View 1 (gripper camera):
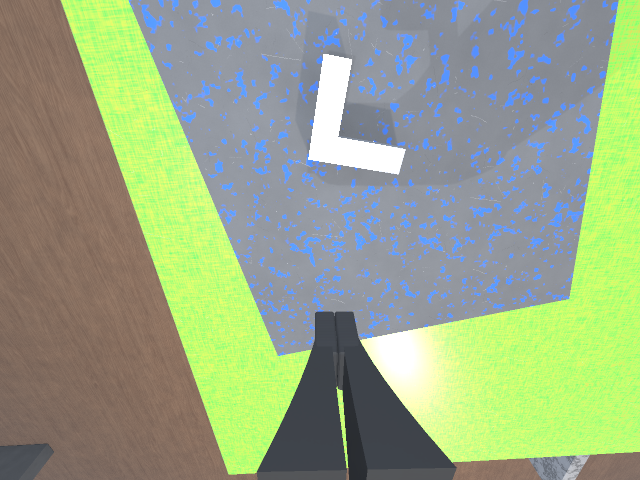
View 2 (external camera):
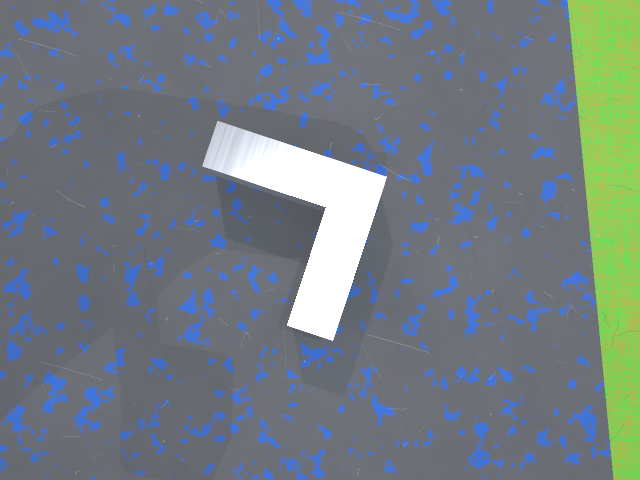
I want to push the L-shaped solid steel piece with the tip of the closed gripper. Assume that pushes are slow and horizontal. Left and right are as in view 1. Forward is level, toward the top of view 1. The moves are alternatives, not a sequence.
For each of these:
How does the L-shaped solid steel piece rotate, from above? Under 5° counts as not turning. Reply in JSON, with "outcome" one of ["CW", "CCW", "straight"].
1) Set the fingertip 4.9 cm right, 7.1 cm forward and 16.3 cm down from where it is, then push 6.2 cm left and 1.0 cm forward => {"outcome": "CCW"}
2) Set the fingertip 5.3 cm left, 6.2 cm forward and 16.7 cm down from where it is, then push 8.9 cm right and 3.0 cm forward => {"outcome": "CW"}
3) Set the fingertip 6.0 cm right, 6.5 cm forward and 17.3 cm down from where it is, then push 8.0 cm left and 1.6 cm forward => {"outcome": "CCW"}
